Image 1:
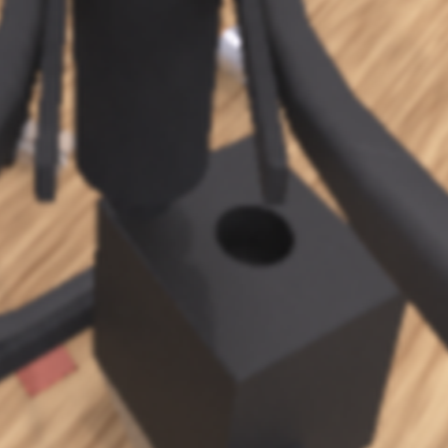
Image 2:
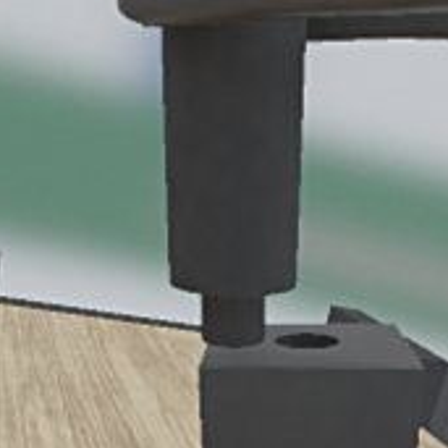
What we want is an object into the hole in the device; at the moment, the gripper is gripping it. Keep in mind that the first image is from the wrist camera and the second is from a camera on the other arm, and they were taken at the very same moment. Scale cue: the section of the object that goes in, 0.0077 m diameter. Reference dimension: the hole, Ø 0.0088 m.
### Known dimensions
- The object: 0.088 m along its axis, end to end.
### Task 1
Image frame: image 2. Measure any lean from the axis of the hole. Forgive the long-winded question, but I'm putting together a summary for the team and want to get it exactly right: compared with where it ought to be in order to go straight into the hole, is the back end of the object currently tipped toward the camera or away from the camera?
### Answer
Toward
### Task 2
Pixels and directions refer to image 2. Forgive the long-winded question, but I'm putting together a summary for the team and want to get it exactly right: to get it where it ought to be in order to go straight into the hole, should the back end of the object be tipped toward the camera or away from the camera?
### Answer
Away
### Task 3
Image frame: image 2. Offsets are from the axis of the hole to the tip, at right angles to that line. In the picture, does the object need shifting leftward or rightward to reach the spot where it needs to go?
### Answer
It needs shifting rightward.
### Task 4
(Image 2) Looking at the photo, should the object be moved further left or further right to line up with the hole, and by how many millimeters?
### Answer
Further right, 9.3 mm
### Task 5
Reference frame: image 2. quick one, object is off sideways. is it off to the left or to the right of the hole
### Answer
to the left
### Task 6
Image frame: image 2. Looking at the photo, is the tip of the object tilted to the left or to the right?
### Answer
To the left.
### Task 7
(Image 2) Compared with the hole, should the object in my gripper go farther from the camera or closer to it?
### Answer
It should go farther from the camera.
